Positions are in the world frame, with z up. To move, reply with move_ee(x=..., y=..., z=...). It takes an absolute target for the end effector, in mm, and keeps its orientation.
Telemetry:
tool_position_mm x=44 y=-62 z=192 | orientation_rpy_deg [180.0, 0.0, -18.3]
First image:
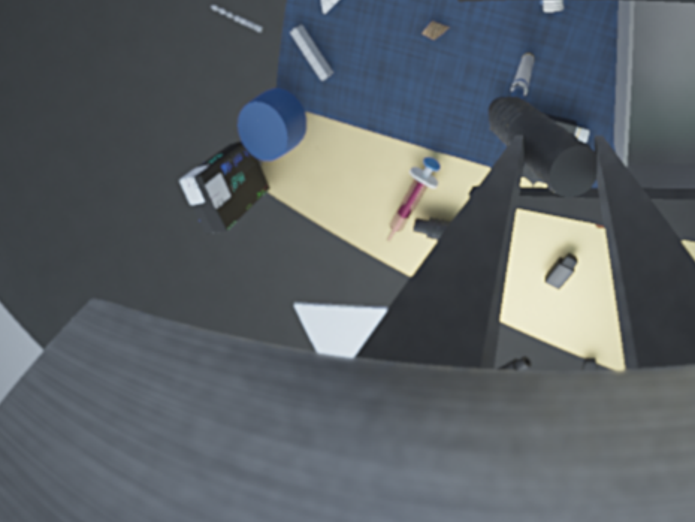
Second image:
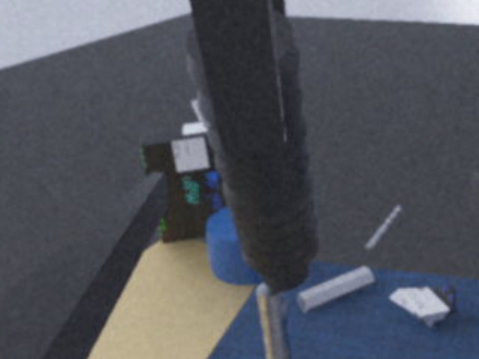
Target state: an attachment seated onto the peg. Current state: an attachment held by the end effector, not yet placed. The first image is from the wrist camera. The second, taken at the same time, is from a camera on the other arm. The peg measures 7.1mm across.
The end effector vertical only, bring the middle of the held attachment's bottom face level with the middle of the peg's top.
move_ee(x=44, y=-62, z=189)
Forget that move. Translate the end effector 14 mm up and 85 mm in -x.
move_ee(x=-41, y=-62, z=206)
